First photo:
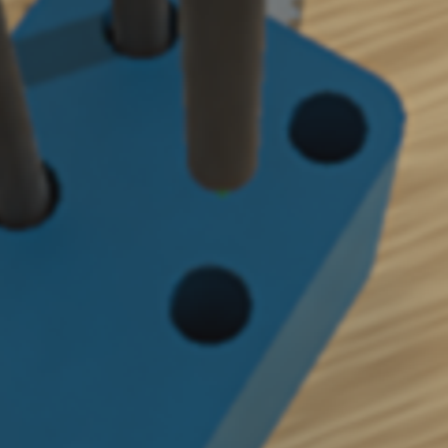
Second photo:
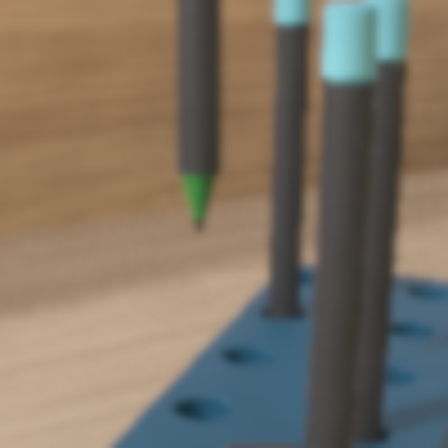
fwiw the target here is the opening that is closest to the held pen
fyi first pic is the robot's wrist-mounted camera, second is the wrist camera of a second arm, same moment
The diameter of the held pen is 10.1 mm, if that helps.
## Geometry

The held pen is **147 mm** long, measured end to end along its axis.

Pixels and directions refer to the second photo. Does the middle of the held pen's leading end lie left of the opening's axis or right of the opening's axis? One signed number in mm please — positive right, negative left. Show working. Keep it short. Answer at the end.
Bottom at (199, 232), opening at (202, 408)
Gap along the axis ≈ 45.3 mm
Pushed straight in, it lands at (195, 411)
Its miss has a component of 7.0 px left
Scale that way ≈ 4.04 px/mm
Offset = 7.0 / 4.04 = 1.7 mm
Final answer: -1.7

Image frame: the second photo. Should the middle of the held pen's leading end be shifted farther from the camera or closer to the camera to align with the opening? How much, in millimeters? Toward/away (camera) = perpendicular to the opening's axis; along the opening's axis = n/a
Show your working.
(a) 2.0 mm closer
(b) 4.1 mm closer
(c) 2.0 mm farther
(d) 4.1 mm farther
The second photo: bottom at (199, 232), opening at (202, 408)
The first photo: bottom at (222, 194), opening at (209, 304)
Let g be the gap along the axis, d the offset away from the second photo's camera, and s the offset to the right in the second photo
s ≈ -1.7 mm
In the second photo it looks 41.0 mm out along the axis: 0.92 g + 0.39 d = 41.0
In the first photo it looks 16.4 mm out along the axis: 0.33 g - 0.91 d + 0.25 s = 16.4
Solving: g = 45.4 mm, d = -2.0 mm
Final answer: c

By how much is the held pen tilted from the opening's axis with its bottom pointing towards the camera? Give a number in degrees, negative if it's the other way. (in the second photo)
3
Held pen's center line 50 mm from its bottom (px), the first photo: (222, 53)
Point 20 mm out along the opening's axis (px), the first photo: (208, 263)
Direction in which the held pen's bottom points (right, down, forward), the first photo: [0.00, 0.35, 0.94]
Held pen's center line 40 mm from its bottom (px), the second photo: (199, 61)
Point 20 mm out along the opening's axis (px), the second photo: (204, 332)
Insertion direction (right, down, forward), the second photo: [0.00, 0.92, 0.39]
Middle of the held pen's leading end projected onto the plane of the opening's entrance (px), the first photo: (221, 297)

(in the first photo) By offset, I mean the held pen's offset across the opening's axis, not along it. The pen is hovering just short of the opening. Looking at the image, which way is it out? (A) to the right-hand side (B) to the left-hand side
A
